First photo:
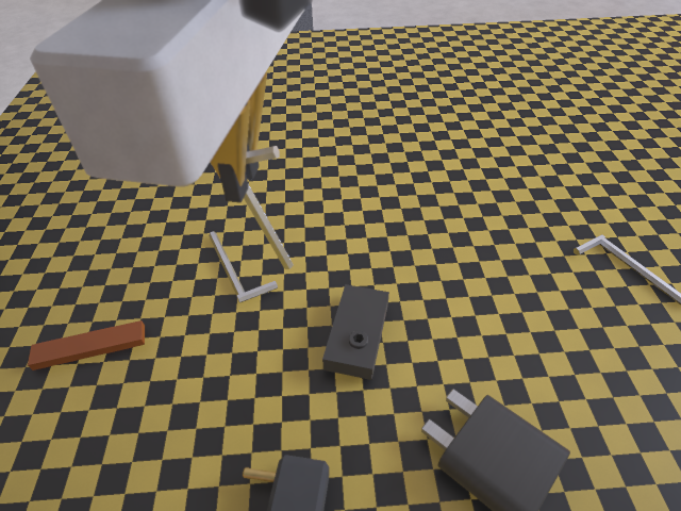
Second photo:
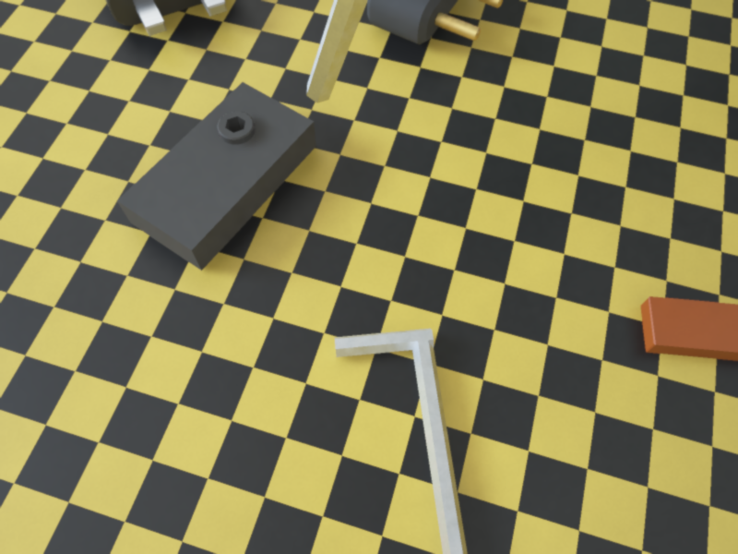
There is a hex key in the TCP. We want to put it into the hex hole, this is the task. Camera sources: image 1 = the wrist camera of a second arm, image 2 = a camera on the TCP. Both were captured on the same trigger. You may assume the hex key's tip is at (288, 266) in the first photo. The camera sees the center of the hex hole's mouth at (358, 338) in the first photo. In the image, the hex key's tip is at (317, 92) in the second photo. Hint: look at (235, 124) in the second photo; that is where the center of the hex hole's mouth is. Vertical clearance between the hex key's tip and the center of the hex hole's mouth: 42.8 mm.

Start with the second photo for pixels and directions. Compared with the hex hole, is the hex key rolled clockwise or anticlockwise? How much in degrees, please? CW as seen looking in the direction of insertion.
3 deg anticlockwise
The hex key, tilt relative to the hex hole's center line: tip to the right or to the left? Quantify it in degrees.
13 deg left
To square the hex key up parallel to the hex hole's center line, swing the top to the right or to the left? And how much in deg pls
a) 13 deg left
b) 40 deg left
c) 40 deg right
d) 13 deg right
a
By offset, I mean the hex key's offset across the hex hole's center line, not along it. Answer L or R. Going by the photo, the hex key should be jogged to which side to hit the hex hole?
L
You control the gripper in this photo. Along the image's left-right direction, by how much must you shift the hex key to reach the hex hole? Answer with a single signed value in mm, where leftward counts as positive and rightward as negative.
+21.5 mm
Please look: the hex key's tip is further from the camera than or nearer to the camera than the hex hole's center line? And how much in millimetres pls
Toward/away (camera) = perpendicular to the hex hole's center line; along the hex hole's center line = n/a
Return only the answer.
33.6 mm nearer
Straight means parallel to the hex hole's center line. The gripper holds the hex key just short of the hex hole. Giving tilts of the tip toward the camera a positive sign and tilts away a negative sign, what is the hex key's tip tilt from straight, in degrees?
-13°
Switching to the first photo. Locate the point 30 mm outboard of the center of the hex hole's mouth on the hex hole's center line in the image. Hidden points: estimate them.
(359, 305)
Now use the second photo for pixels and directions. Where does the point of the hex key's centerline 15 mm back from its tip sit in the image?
(333, 49)
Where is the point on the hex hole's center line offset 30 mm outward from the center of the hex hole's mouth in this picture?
(213, 44)
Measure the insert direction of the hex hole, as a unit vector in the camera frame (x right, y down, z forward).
[-0.01, 0.45, 0.89]
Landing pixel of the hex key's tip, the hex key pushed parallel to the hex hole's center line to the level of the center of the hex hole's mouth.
(327, 204)
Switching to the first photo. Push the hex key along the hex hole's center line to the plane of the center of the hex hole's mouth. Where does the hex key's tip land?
(295, 315)
